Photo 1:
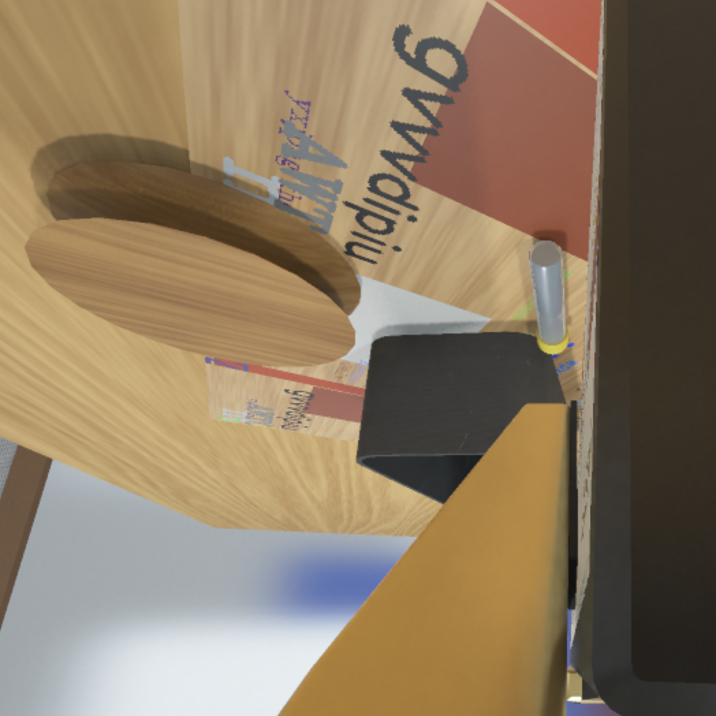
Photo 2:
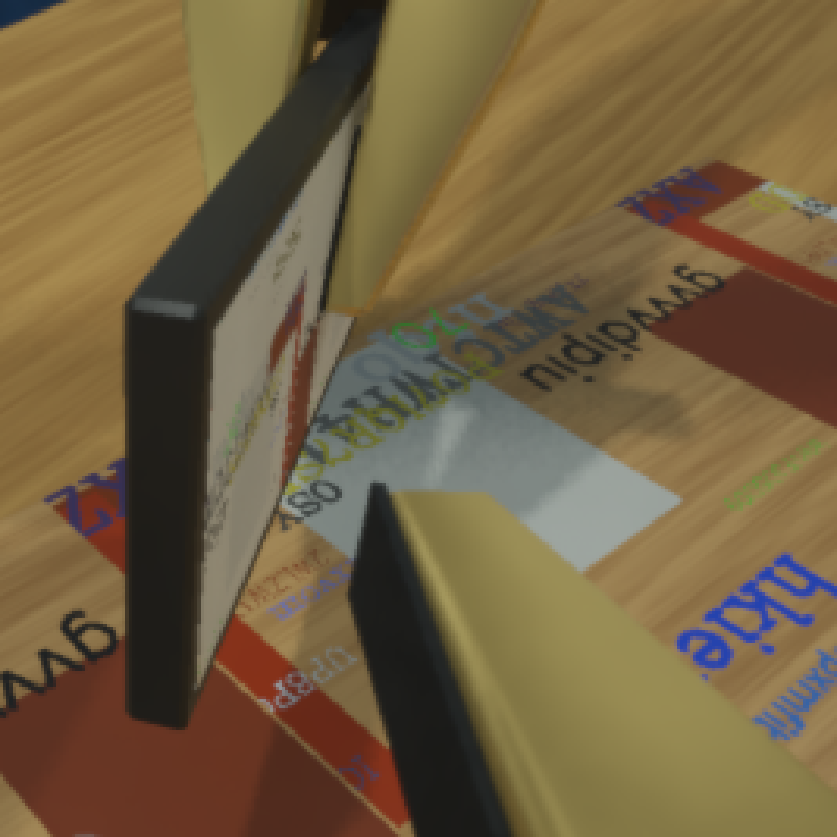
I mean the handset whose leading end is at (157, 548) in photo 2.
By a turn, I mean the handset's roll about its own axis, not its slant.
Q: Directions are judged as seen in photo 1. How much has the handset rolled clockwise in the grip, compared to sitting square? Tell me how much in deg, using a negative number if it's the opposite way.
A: 2
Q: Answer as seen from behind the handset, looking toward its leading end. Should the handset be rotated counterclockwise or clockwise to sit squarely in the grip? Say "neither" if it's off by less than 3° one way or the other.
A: neither
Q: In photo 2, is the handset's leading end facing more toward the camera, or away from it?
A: toward
